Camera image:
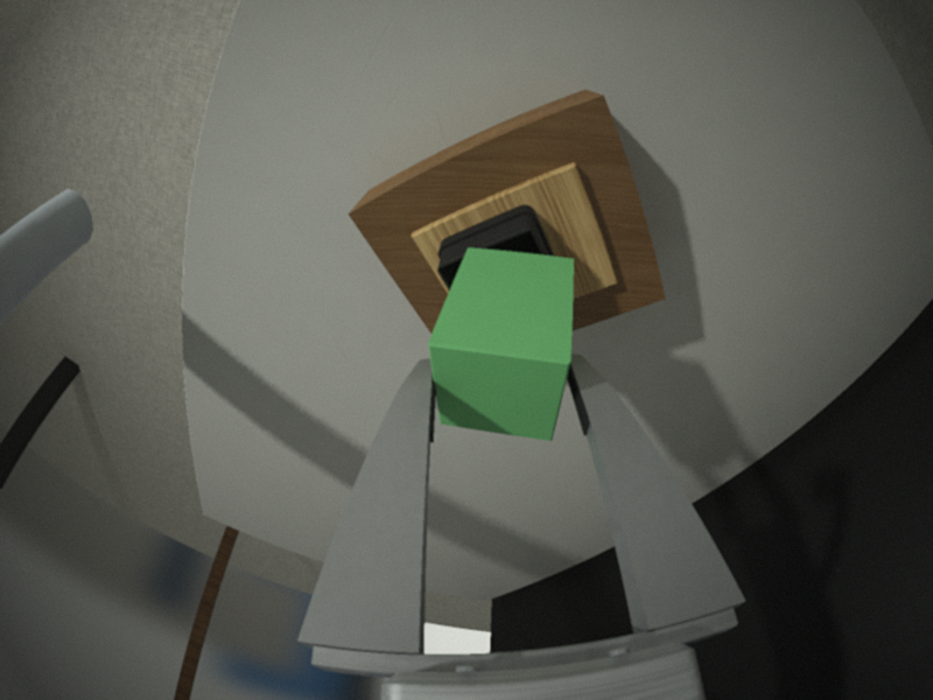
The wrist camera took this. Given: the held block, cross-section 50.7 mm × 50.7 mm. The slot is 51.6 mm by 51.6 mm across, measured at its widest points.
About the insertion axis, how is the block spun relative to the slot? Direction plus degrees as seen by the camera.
CW 26°

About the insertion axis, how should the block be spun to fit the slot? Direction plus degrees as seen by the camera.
CCW 26°

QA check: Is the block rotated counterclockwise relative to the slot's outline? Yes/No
No

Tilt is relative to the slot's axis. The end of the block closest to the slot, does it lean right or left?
It leans right.

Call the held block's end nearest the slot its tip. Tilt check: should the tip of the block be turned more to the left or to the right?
left

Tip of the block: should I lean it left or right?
Left.

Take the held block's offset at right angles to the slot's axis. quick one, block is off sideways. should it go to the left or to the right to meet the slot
to the left

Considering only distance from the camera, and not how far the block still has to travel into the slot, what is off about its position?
It is too close to the camera

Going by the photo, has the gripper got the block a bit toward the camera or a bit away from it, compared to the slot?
A bit toward the camera, 2.0 mm.

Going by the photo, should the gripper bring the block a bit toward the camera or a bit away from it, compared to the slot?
A bit away from the camera, 2.0 mm.

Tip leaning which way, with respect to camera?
Toward the camera.
